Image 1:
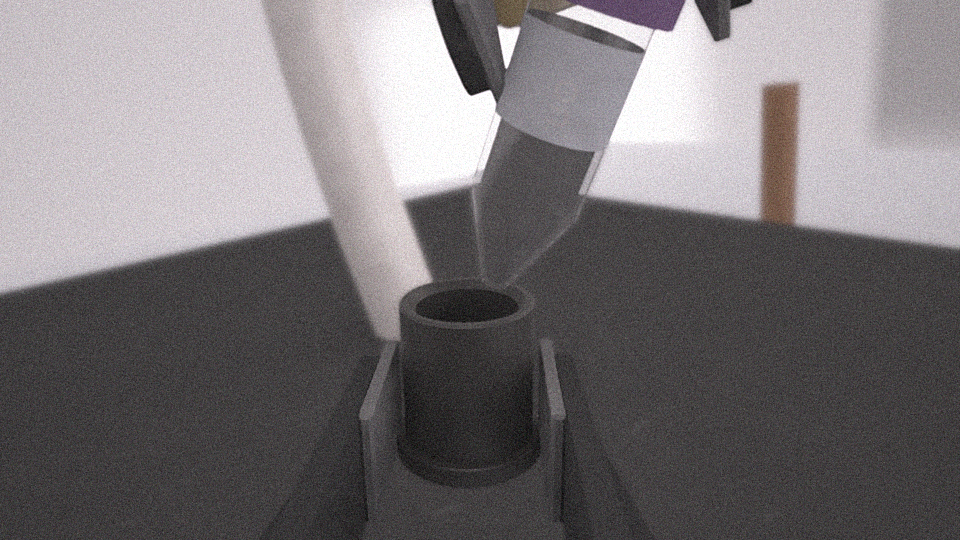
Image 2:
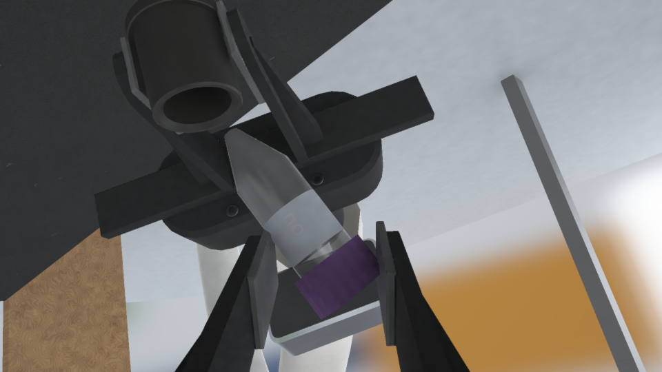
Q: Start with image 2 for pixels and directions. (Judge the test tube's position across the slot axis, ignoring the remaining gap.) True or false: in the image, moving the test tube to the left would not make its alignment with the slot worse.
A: True
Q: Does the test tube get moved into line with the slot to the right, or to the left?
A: left
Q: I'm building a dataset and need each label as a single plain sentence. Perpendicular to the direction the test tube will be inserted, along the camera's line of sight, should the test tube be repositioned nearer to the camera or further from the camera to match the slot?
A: It should be repositioned nearer to the camera.
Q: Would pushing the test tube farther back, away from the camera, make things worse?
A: Yes
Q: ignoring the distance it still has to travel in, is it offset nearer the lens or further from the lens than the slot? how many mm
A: further from the lens, 5.0 mm
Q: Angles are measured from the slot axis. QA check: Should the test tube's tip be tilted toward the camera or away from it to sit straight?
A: The tip should be tilted 6° away from the camera.
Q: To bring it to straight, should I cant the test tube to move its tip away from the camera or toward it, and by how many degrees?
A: Tip away from the camera, 6°
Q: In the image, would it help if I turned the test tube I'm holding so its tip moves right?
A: Yes
